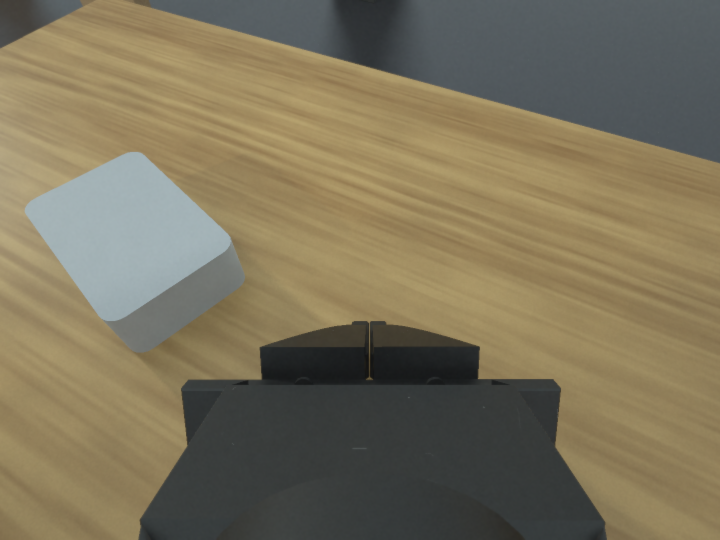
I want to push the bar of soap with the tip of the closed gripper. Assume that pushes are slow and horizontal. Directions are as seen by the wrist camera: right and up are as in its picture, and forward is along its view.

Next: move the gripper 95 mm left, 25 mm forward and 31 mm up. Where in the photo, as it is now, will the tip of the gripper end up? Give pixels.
[159, 256]

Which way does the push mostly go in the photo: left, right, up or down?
left

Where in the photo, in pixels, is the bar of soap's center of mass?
[137, 243]

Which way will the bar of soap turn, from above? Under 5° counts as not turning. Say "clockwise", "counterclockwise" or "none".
none

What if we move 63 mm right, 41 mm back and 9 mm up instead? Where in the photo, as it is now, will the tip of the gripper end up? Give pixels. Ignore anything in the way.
[576, 321]

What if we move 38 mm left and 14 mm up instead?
[273, 295]

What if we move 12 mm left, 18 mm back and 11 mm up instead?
[337, 307]
